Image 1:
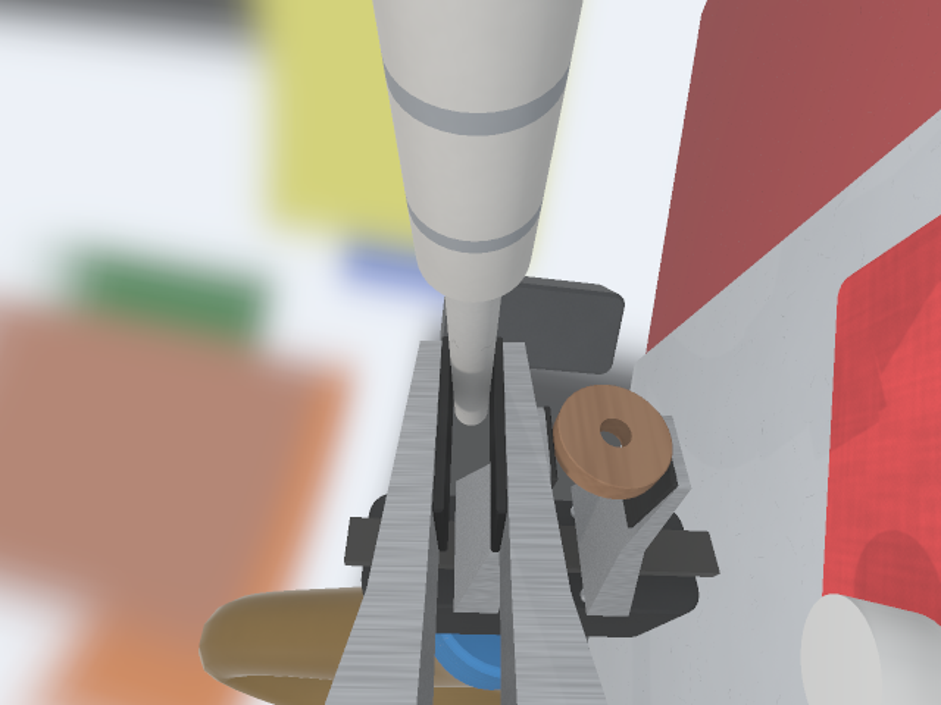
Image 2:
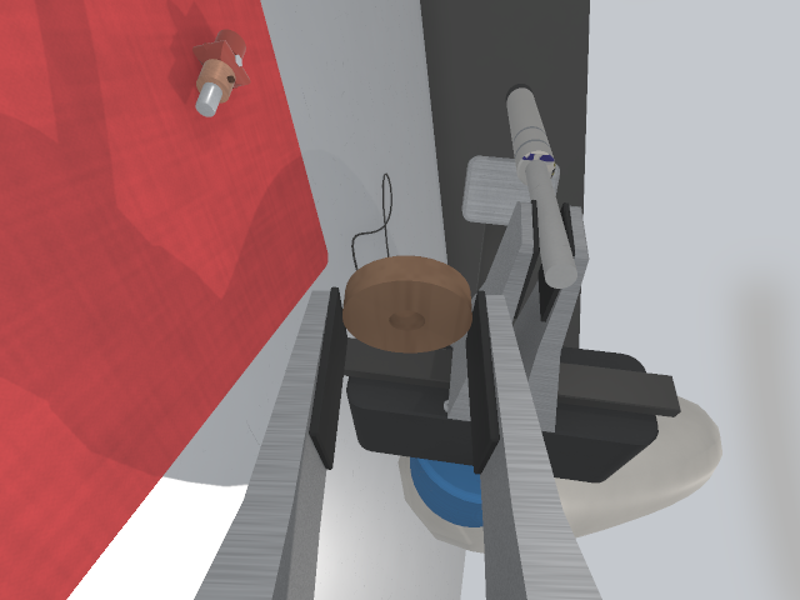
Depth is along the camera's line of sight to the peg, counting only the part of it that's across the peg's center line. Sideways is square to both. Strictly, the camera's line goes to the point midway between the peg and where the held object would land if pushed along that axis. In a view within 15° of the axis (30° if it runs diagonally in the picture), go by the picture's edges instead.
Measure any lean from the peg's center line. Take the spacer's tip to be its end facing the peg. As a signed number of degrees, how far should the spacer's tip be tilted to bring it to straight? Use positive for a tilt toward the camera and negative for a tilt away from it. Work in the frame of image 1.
+16°

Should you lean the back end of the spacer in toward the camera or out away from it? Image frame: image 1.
away

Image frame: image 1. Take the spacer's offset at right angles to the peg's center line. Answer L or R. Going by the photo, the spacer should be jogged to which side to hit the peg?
L
